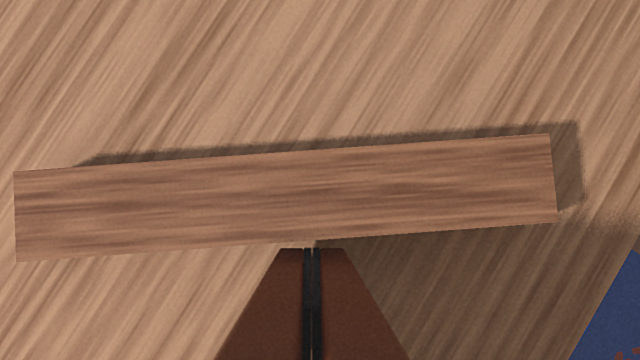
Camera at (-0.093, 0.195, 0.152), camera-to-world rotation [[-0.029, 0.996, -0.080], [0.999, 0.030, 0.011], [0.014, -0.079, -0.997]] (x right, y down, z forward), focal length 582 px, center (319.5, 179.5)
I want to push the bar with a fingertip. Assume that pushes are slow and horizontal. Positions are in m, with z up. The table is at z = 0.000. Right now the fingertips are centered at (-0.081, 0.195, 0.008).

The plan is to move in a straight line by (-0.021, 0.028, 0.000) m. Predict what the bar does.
It slides, and turns counterclockwise by about 10° (seen from above).

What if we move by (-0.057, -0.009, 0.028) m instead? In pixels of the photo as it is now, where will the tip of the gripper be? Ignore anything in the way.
(278, 4)

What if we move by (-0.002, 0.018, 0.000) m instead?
(385, 271)
